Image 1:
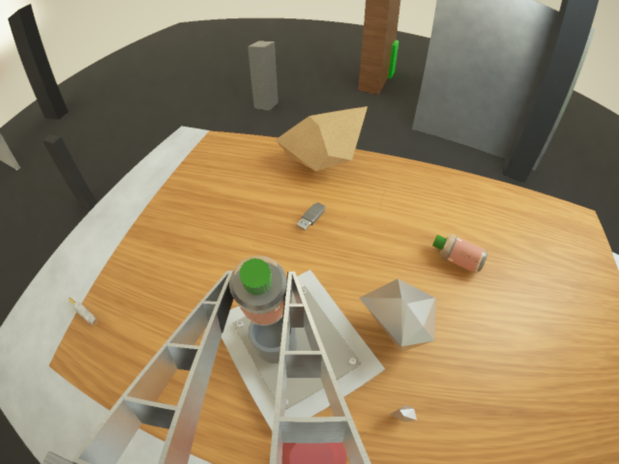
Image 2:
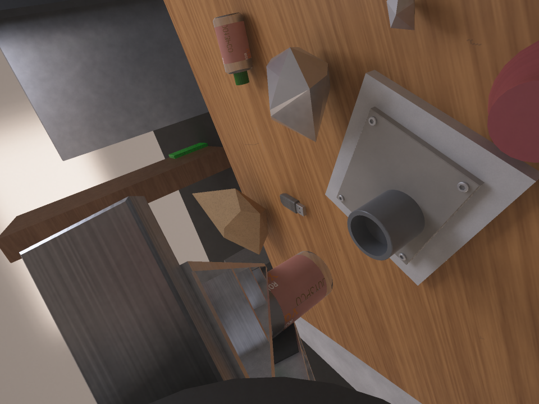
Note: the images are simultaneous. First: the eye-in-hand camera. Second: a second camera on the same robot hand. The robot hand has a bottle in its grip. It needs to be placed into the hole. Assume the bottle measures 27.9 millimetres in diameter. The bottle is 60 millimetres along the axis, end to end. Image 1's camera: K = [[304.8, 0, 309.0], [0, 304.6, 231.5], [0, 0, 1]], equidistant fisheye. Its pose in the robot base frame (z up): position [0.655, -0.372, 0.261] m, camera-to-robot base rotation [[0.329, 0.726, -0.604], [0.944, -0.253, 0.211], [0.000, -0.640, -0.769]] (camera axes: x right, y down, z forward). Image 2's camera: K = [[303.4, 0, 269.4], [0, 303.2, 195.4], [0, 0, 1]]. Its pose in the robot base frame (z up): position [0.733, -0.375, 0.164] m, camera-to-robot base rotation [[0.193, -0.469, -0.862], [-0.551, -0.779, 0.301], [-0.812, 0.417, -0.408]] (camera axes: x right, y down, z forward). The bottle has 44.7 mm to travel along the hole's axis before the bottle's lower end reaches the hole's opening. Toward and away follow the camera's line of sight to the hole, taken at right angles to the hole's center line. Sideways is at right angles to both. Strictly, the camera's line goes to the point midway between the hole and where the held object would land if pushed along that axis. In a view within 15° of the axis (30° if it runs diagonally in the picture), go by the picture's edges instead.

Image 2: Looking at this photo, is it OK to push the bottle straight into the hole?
No. Swing the bottle's rear end 14° away from the camera, pivoting on its leading end. Then push it straight in.

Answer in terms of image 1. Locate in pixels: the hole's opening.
[271, 329]

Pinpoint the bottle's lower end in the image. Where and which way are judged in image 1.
[264, 304]

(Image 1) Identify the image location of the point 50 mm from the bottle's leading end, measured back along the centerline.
[257, 280]

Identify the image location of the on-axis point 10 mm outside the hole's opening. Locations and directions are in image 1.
[270, 324]

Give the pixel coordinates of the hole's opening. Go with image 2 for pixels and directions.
[367, 235]

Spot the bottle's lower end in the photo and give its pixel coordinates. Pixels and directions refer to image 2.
[315, 271]

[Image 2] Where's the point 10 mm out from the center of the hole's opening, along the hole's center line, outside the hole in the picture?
[357, 243]

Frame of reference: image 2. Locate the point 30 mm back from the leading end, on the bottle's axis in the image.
[277, 298]

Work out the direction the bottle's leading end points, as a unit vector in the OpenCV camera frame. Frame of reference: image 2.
[0.74, -0.30, 0.60]

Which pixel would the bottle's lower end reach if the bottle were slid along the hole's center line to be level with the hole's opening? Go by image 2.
[368, 235]

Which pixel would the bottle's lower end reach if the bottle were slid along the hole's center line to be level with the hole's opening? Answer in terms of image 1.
[272, 330]
